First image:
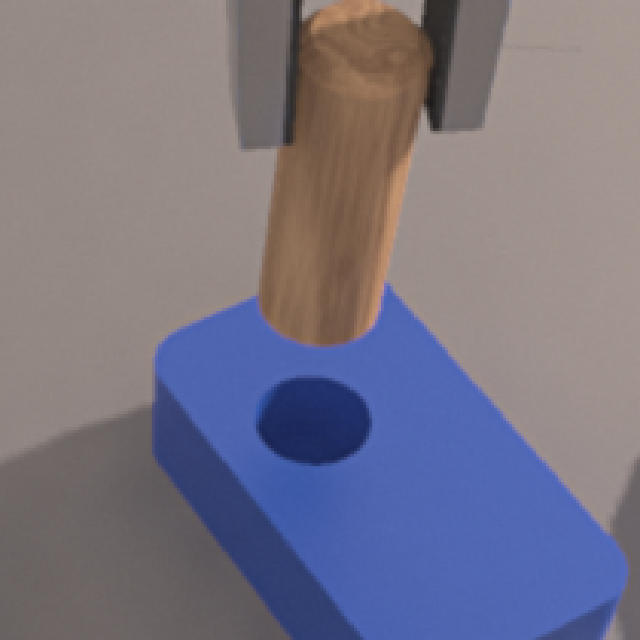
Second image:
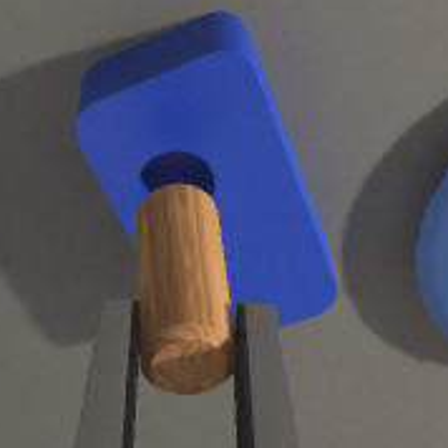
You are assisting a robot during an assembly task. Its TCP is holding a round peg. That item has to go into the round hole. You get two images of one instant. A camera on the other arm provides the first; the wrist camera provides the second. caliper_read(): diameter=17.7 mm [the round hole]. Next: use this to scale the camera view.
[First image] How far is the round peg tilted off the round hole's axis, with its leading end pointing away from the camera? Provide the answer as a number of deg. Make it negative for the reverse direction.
0
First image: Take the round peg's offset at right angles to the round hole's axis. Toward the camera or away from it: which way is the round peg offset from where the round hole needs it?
Away
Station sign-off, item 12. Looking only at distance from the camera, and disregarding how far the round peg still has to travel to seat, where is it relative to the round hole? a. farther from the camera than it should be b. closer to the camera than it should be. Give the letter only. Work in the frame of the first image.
a
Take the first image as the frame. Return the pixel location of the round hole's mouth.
(312, 420)
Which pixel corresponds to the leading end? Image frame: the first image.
(316, 311)
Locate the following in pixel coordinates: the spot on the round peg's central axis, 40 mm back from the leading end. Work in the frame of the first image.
(356, 83)
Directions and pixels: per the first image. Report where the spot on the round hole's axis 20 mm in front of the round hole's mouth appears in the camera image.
(325, 324)
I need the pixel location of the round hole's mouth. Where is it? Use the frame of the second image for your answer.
(176, 185)
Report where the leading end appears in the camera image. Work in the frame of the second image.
(176, 214)
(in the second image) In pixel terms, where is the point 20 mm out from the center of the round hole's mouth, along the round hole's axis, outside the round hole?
(177, 236)
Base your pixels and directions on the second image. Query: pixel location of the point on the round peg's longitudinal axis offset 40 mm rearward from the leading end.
(186, 341)
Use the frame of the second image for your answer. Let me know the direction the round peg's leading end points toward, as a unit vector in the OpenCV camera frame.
[-0.01, -0.71, 0.71]
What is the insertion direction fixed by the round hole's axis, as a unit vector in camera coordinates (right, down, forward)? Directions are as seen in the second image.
[0.03, -0.70, 0.71]
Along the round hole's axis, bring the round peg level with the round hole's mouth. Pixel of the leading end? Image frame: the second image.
(175, 168)
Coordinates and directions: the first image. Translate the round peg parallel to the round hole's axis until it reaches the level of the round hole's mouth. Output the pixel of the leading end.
(305, 398)
